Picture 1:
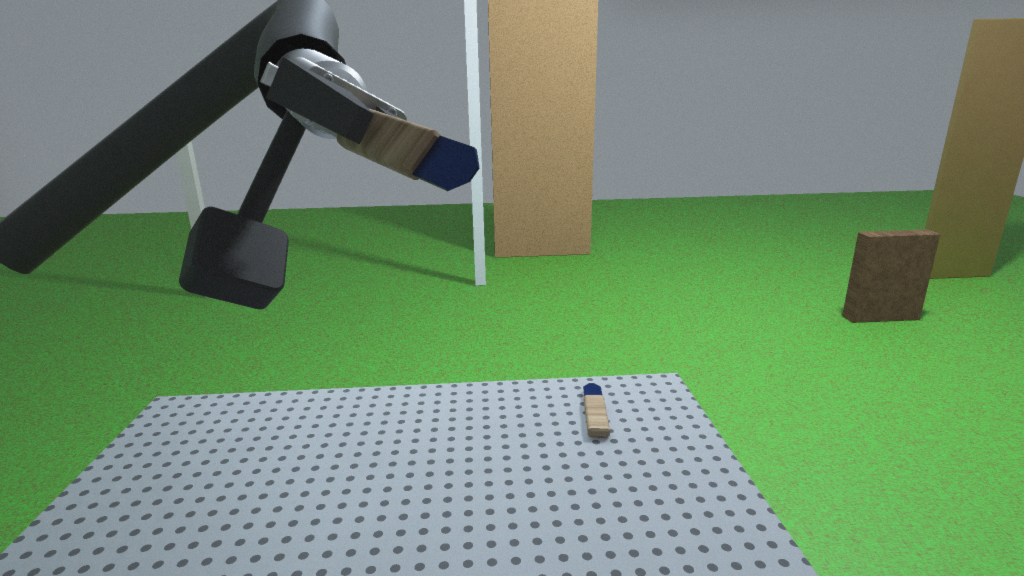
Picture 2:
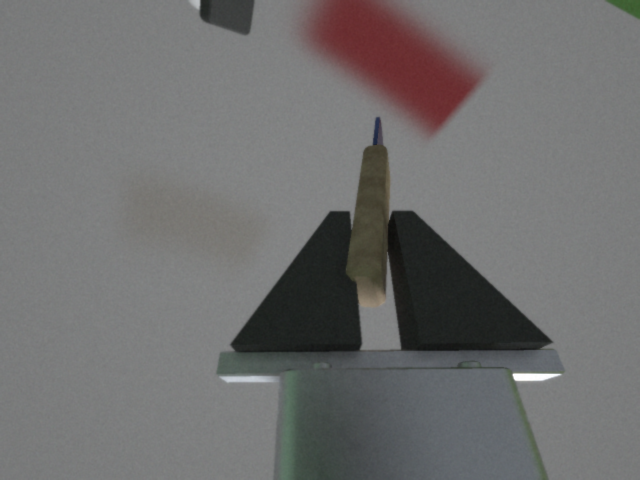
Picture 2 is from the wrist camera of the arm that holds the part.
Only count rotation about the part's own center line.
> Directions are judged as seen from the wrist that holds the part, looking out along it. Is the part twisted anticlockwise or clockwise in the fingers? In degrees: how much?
Anticlockwise, 15 deg

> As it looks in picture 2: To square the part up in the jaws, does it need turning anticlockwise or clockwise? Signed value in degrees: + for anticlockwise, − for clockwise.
-15

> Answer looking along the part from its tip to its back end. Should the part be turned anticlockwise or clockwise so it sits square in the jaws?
Anticlockwise

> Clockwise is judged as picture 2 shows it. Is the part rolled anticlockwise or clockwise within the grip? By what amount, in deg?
Anticlockwise, 15 deg
